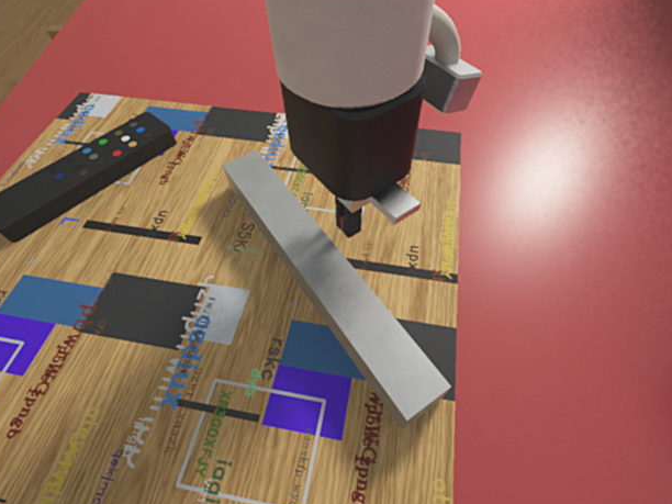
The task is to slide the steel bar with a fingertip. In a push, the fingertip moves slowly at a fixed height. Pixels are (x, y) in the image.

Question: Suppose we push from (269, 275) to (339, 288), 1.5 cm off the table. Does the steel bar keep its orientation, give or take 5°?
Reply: No.
